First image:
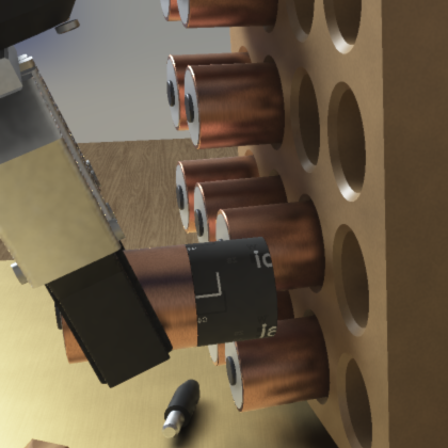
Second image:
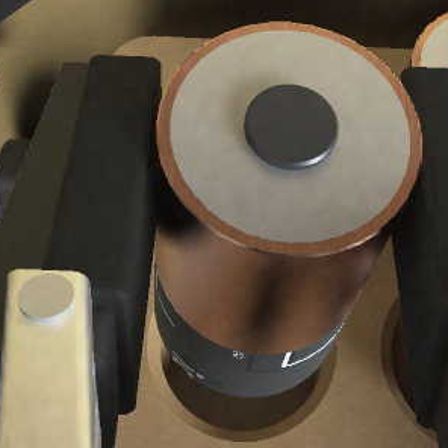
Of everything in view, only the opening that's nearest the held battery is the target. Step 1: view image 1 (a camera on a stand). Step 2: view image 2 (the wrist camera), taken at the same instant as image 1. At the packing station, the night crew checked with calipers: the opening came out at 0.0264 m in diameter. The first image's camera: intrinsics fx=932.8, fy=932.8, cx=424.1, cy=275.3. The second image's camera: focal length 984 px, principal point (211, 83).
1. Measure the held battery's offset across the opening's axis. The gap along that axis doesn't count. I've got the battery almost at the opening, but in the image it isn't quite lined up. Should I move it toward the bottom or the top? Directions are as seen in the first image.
bottom
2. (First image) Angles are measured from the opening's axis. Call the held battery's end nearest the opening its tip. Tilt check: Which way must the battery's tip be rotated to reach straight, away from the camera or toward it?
The tip must be rotated 3° away from the camera.
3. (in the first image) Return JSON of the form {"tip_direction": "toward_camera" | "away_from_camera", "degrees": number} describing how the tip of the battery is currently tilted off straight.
{"tip_direction": "toward_camera", "degrees": 3}
